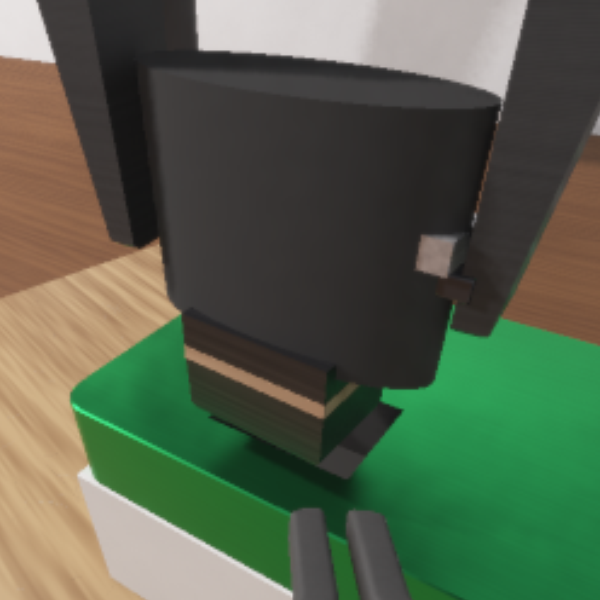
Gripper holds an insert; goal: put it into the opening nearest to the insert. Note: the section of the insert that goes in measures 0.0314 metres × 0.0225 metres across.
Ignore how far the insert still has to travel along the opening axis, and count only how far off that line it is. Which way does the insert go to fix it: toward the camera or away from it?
Away from the camera, 9.1 mm.
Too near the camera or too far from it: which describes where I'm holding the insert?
Too near the camera.
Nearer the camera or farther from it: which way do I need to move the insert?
Farther from it.
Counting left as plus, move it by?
-4.6 mm
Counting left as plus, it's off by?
4.6 mm
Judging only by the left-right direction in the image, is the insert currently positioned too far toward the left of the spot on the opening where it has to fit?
Yes
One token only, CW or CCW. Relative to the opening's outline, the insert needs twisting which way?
CCW
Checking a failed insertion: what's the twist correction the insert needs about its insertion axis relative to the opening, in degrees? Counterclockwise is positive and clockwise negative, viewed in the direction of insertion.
2.8°
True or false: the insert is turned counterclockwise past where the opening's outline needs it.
False
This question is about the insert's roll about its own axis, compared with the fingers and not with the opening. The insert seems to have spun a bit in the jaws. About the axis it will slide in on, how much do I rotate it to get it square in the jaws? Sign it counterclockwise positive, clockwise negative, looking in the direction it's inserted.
6.9°
